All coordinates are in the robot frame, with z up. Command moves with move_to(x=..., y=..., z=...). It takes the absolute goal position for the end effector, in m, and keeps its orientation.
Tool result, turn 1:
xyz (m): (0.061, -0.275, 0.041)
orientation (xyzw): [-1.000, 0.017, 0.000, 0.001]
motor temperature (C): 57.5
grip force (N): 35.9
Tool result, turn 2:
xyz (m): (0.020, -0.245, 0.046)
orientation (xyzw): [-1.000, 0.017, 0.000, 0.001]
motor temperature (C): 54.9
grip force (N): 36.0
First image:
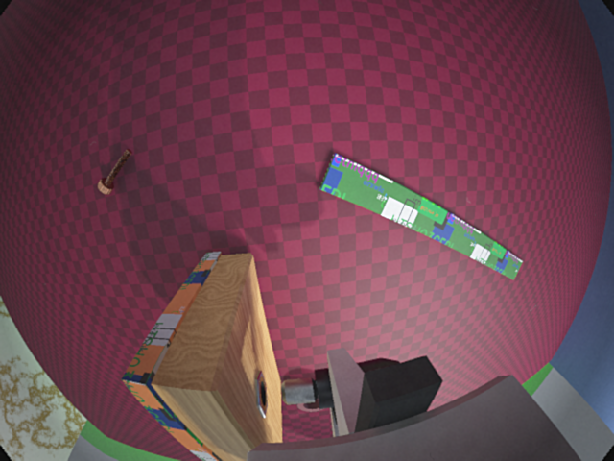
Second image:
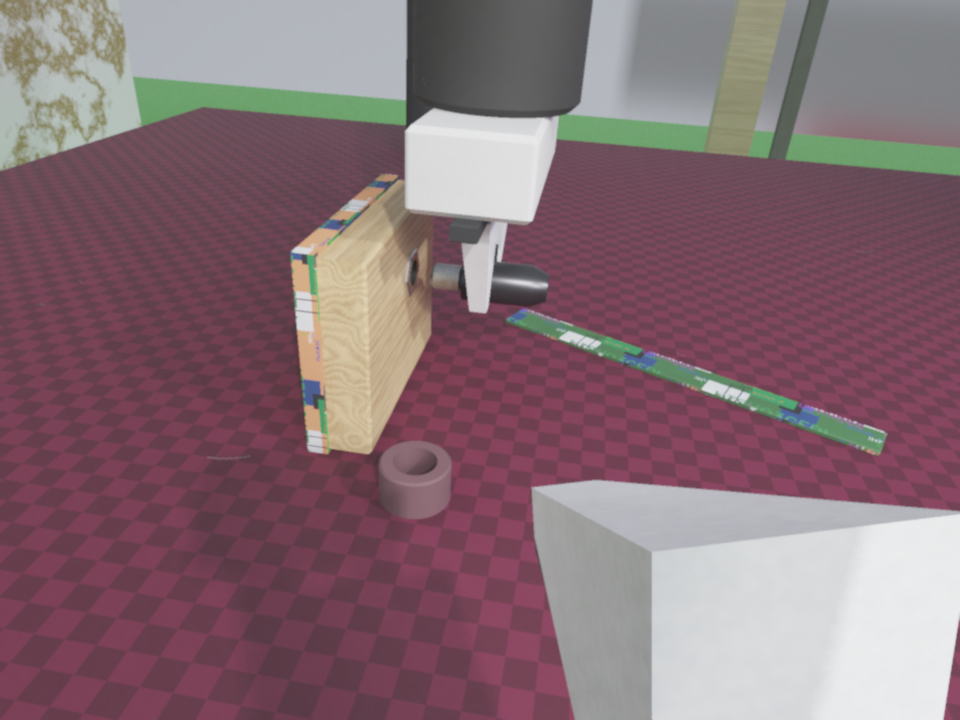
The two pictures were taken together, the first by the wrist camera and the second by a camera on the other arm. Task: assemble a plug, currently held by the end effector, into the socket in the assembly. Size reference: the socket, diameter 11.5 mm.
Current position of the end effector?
(0.020, -0.245, 0.046)
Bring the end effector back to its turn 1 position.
move_to(x=0.061, y=-0.275, z=0.041)
